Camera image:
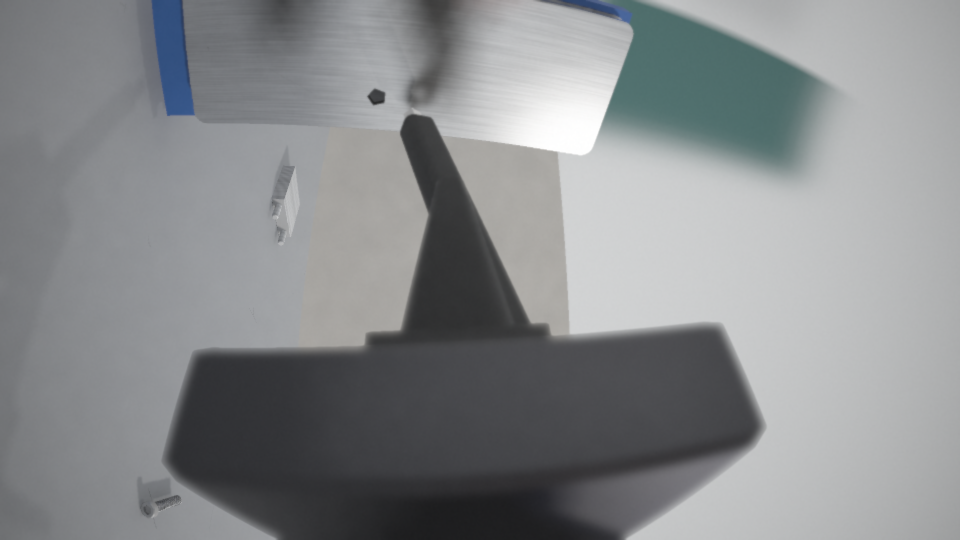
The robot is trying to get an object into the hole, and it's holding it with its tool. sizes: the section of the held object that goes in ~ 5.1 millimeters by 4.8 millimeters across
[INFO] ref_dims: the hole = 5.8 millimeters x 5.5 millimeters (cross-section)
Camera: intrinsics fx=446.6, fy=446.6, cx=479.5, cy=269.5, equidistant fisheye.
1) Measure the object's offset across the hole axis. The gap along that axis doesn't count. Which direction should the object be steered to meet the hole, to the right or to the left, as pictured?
It should be steered to the left.
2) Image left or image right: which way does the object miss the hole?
Image right
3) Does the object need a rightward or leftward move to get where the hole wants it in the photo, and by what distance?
Leftward, 11.1 mm
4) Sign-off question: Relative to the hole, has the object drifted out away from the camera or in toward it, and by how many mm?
Out away from the camera, 1.9 mm
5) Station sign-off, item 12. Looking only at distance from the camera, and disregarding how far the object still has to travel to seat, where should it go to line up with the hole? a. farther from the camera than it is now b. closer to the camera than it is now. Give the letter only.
b
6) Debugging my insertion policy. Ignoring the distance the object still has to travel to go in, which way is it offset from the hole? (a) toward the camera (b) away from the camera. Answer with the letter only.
b
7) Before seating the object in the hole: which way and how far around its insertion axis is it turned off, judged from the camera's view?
clockwise 12°
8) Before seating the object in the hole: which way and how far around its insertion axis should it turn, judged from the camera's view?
counterclockwise 12°
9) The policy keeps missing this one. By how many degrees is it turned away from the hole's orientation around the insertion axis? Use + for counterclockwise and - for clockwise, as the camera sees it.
-12°
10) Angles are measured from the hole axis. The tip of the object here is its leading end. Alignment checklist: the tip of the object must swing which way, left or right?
right
